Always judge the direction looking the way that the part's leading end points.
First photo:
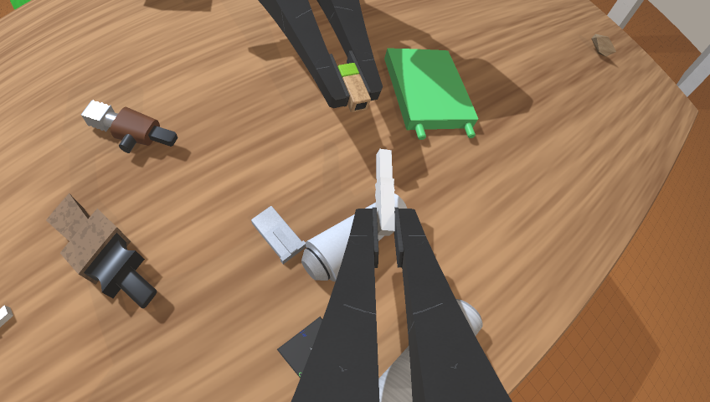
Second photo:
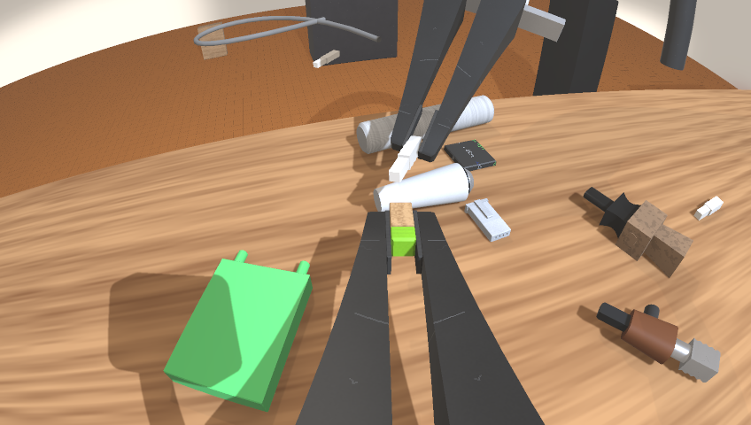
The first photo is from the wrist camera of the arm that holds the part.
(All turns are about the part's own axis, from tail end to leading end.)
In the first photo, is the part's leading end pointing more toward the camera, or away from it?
away
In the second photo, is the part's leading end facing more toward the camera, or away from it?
toward
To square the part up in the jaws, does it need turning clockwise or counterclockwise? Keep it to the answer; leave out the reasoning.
counterclockwise
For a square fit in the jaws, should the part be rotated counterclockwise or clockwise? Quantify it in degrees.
14.6 degrees counterclockwise
